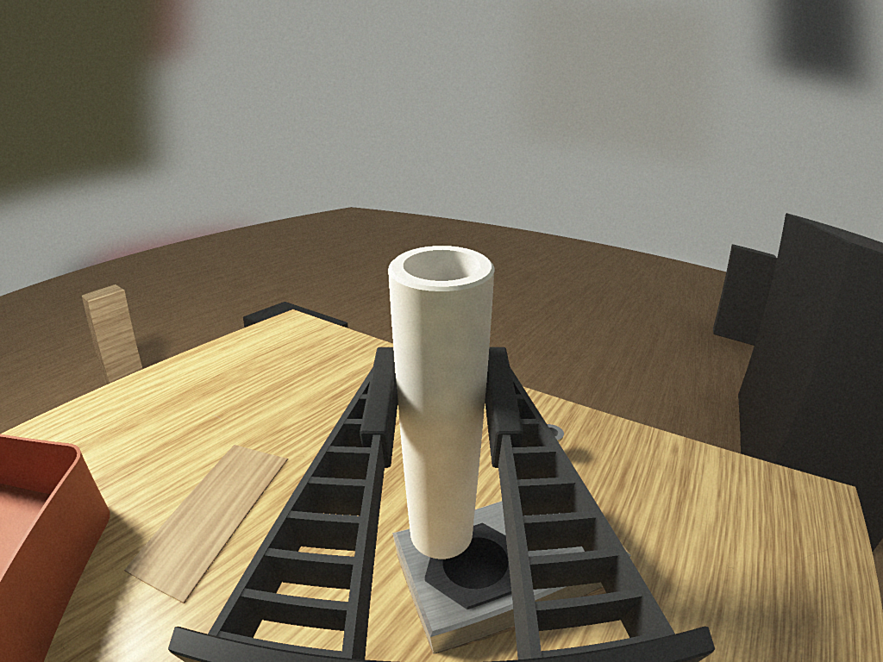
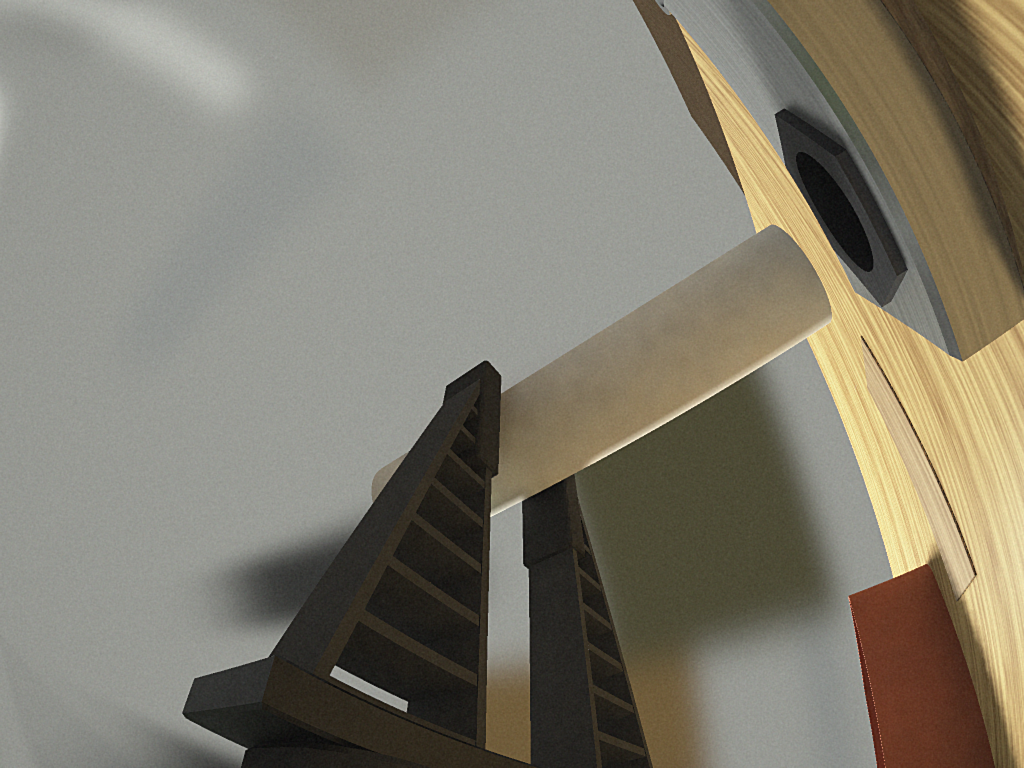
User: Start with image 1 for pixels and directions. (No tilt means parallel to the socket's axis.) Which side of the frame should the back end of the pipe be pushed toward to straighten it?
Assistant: Left

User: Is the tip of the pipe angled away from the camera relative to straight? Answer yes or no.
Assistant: yes

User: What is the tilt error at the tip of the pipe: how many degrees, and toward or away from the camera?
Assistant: 7° away from the camera

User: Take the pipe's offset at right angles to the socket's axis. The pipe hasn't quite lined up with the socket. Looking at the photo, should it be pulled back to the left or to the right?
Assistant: It should be pulled back to the right.

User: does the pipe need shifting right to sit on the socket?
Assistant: yes

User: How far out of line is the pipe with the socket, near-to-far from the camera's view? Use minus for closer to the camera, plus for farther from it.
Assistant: +9 mm
